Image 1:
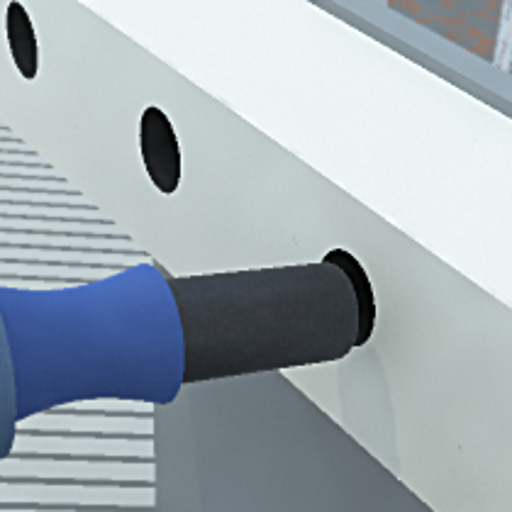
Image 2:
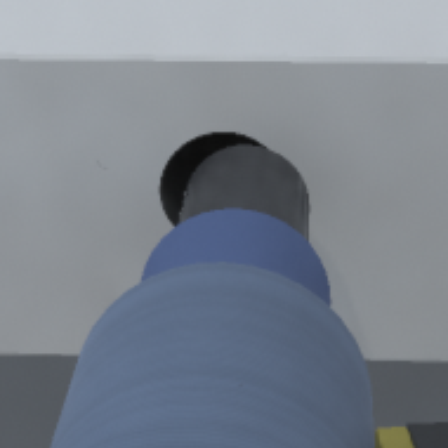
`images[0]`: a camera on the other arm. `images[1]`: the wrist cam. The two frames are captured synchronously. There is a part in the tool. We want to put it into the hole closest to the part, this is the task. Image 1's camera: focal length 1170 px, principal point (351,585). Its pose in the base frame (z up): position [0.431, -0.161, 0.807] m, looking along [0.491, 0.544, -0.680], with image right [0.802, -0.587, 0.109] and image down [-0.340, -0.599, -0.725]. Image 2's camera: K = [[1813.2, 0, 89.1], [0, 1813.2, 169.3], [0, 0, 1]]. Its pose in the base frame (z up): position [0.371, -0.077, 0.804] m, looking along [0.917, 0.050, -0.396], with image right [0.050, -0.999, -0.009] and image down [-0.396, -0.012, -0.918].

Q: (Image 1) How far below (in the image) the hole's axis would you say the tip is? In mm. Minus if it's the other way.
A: 0.9
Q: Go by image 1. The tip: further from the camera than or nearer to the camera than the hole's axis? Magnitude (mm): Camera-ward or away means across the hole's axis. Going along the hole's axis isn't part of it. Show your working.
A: Image 1: tip at (333,311), hole at (345,298)
Image 2: tip at (246,202), hole at (222,190)
Let g be the gap along the axis, d the offset away from image 1's camera, and s the offset downward in image 1
s ≈ 0.9 mm
In image 1 it looks 1.5 mm out along the axis: 0.83 g + 0.55 d = 1.5
In image 2 it looks 1.8 mm across the axis (right is positive): -0.84 d + 0.54 s = 1.8
Solving: g = 2.8 mm, d = -1.6 mm
Answer: 1.6 mm nearer
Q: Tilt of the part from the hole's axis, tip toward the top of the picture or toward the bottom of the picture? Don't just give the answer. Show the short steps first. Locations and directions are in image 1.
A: Tip at (333,311)
30 mm back along its center line: (34,350)
If it were straight, that would be at (45,391)
The difference has a component of 42.9 px toward the top of the picture
At about 12.25 px/mm, that's 42.9 / 12.25 = 3.5 mm
Its back end leans asin(3.5 / 30) = 7° that way, so its tip points toward the bottom of the picture
Answer: down
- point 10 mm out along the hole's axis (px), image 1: (260,321)
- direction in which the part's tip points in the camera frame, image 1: [0.83, -0.23, 0.51]
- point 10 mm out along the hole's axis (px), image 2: (224,247)
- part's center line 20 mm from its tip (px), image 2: (233,304)
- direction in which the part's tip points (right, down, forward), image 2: [0.12, -0.31, 0.94]
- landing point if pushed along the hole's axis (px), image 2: (245,187)
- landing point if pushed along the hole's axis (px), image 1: (356,304)
